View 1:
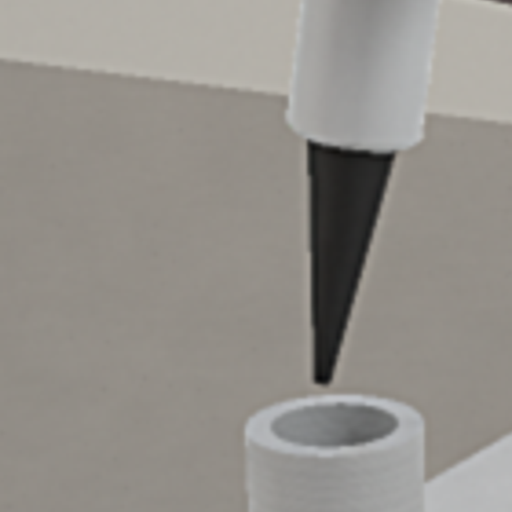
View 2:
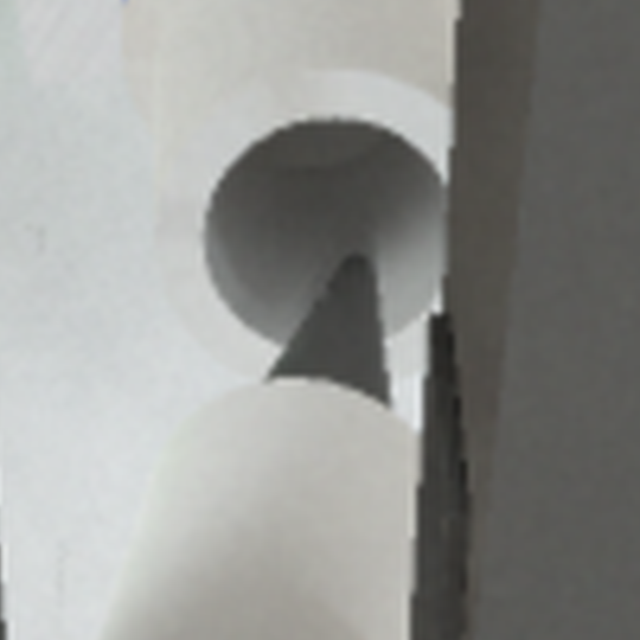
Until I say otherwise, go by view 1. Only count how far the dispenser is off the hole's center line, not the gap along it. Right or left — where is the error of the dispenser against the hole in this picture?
Left

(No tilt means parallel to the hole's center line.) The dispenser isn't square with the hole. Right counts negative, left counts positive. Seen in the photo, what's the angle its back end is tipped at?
-9°

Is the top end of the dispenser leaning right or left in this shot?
Right.
